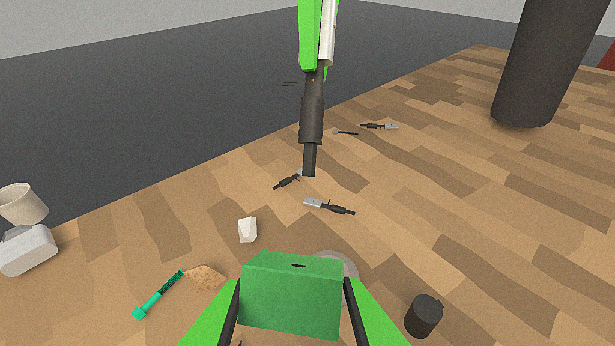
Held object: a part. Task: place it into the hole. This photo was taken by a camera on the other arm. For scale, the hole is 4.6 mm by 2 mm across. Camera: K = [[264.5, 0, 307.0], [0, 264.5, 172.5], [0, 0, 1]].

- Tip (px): (307, 176)
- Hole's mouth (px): (298, 265)
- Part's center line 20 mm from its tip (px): (311, 113)
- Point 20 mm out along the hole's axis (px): (303, 194)
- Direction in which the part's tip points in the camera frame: [-0.07, 1.00, -0.01]
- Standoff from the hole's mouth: 25.2 mm
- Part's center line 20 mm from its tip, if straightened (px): (311, 113)
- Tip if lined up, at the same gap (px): (304, 176)
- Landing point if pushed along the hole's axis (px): (301, 255)

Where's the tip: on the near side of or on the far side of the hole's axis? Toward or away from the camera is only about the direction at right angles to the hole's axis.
Far side

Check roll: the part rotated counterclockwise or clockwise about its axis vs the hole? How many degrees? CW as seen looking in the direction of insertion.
Hard to tell from this view: somewhere between 38° clockwise and 3° clockwise. I'd look again from closer, or from another side.
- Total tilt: 0°
